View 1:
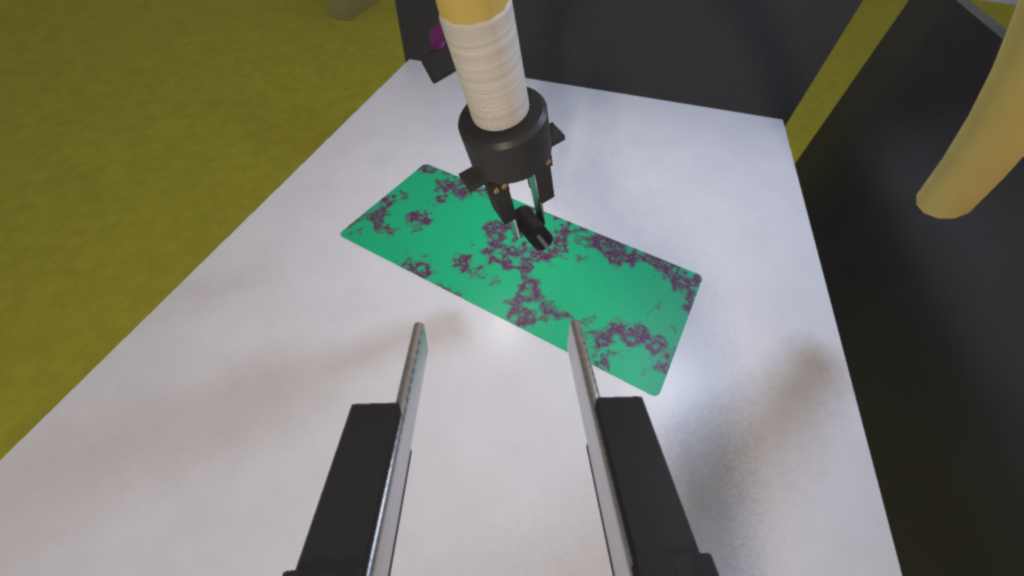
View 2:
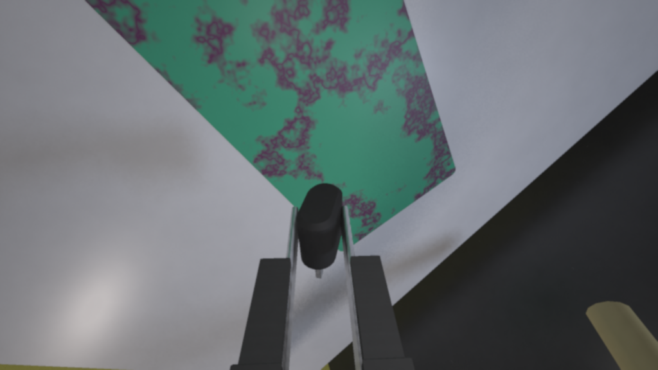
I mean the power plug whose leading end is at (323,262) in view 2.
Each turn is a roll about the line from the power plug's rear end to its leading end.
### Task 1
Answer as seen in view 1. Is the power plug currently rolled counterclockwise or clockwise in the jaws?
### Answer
counterclockwise

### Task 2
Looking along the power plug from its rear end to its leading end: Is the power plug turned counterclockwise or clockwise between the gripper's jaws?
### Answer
clockwise

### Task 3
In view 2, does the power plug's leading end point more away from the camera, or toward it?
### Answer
away

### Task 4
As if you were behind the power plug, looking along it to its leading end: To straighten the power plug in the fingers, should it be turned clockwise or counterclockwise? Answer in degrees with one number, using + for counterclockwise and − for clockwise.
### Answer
+15
